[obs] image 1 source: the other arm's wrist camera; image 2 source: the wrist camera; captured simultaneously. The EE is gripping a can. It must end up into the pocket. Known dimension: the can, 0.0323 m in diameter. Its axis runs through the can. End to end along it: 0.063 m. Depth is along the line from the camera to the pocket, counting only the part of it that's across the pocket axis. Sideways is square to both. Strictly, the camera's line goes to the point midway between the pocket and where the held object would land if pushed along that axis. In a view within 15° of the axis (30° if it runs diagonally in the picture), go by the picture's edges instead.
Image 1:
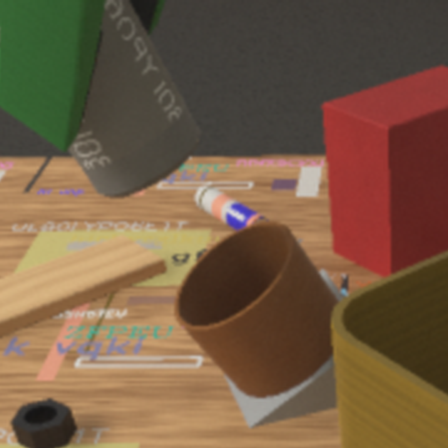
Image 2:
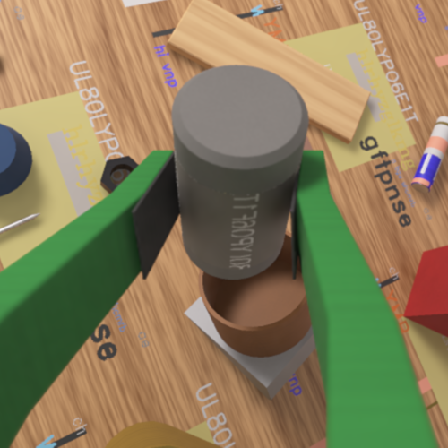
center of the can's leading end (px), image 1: (152, 167)
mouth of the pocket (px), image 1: (232, 274)
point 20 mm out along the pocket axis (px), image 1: (191, 223)
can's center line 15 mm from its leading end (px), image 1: (119, 113)
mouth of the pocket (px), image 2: (256, 274)
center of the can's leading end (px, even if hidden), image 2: (233, 236)
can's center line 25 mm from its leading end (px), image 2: (236, 195)
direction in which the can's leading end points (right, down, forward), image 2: [-0.17, 0.56, 0.81]
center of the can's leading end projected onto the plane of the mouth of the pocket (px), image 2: (248, 287)
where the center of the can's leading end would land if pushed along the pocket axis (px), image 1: (240, 279)
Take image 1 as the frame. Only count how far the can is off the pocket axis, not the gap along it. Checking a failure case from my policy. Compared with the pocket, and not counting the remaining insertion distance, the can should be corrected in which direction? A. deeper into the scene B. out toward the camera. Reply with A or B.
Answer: A
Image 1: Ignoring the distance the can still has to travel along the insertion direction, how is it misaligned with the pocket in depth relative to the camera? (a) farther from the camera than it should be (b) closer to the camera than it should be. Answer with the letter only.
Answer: b
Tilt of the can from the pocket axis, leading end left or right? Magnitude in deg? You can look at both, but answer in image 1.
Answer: 8 degrees left
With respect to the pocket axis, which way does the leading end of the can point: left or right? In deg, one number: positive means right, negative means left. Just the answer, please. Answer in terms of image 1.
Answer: -8
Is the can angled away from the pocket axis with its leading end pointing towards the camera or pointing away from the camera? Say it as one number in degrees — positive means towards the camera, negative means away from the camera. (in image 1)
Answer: 6
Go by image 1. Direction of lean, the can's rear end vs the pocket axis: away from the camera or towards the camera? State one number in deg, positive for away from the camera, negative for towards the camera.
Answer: 6
